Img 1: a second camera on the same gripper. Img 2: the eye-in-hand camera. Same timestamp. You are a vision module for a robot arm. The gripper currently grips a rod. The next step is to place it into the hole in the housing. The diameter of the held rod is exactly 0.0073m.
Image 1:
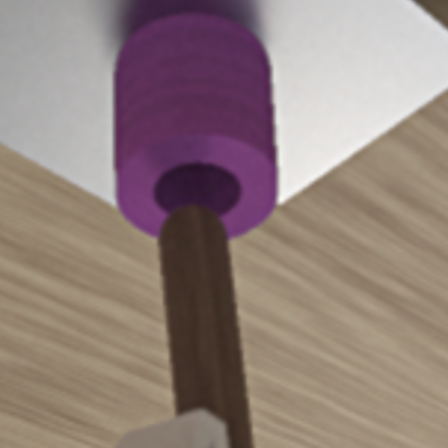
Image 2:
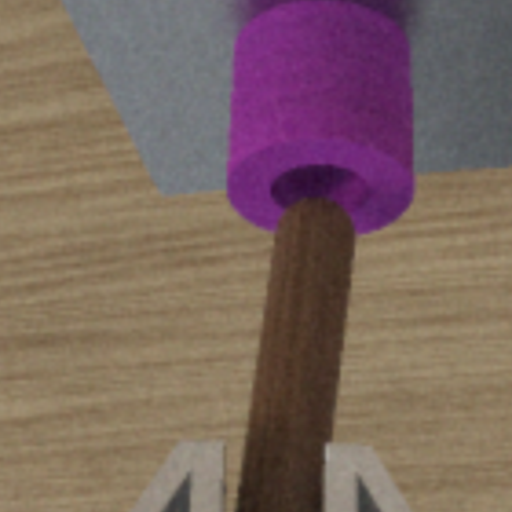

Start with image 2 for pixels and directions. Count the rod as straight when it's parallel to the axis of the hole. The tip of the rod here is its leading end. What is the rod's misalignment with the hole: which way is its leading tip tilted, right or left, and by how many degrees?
Right, 6 degrees

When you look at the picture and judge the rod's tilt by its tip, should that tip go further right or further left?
The tip should go further left.

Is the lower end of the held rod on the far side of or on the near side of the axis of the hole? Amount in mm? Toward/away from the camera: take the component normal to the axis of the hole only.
near side, 1 mm

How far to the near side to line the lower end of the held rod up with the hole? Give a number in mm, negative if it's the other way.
-1
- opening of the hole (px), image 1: (197, 192)
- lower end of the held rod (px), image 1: (189, 211)
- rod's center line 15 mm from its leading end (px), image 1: (204, 338)
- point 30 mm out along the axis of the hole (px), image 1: (206, 446)
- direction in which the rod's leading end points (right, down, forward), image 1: [-0.11, -0.93, 0.35]
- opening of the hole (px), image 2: (320, 191)
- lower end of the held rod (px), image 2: (320, 203)
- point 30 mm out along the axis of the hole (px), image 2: (315, 494)
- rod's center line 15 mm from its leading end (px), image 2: (300, 349)
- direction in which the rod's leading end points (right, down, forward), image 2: [0.12, -0.94, 0.31]
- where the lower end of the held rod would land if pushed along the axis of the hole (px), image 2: (320, 185)
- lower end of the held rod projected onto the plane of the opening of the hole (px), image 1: (189, 196)

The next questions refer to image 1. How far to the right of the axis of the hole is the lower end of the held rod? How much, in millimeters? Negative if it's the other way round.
-1

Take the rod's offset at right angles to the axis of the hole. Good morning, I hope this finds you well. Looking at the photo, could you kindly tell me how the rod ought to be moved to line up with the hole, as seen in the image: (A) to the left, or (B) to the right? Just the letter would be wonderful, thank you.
B
